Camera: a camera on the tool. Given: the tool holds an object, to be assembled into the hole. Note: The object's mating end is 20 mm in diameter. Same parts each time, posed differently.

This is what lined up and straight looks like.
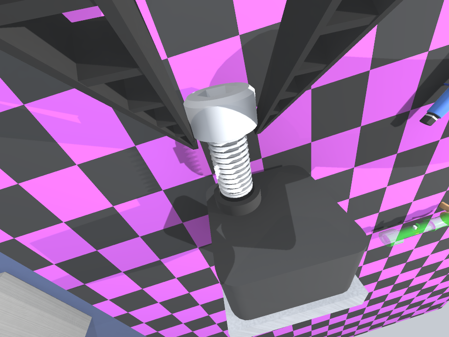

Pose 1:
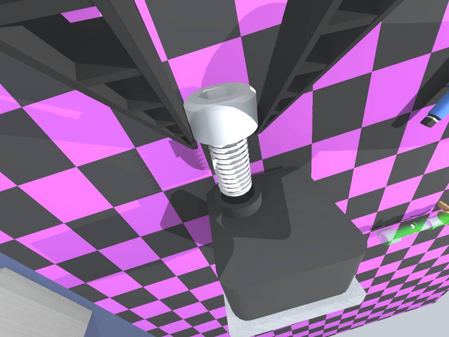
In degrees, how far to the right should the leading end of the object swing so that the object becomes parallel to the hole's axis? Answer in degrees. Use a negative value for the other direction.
0

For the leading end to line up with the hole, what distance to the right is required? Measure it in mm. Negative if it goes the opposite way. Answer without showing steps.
0

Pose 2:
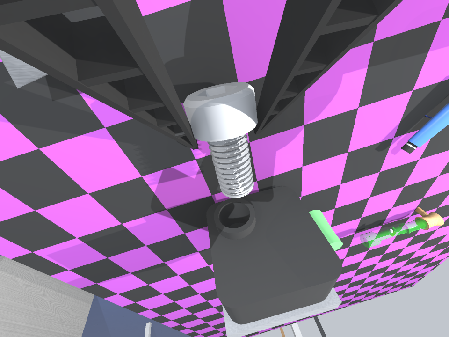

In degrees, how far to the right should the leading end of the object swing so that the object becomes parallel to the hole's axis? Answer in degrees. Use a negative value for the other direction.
-1

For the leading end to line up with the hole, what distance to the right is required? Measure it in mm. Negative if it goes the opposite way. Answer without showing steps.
-5

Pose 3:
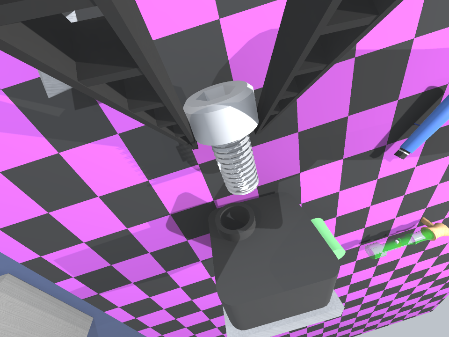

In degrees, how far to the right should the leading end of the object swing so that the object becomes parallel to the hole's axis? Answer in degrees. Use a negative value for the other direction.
-5

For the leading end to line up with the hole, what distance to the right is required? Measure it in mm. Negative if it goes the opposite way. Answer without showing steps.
-9

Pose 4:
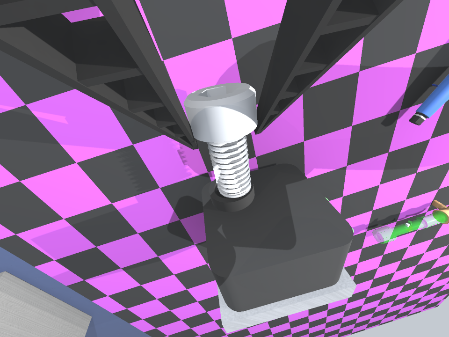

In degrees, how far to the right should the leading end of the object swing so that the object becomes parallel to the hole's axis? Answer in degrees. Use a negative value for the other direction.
1

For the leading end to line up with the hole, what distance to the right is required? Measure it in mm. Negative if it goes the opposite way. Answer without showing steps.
-2

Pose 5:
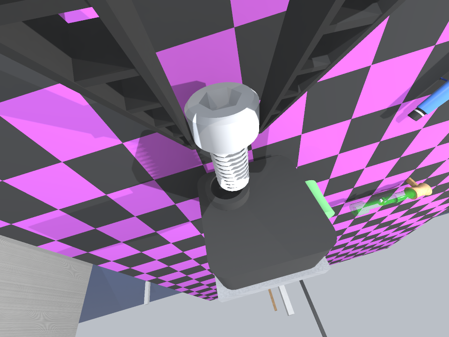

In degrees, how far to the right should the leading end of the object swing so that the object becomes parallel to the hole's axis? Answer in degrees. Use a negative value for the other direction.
0

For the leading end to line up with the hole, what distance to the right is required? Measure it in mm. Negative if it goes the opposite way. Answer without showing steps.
-5

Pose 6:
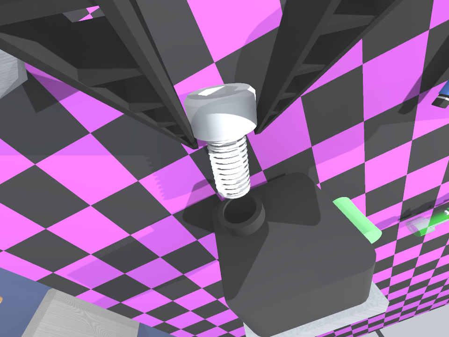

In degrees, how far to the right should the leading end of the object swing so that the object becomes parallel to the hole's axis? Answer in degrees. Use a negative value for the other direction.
12

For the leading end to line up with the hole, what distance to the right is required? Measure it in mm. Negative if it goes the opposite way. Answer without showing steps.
-2

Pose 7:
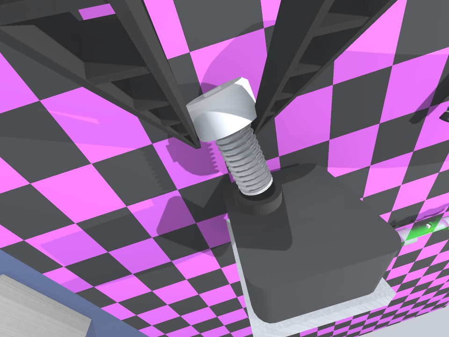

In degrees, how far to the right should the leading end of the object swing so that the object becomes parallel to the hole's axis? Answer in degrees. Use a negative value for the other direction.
-15

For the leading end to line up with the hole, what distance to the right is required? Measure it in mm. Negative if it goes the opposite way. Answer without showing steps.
0
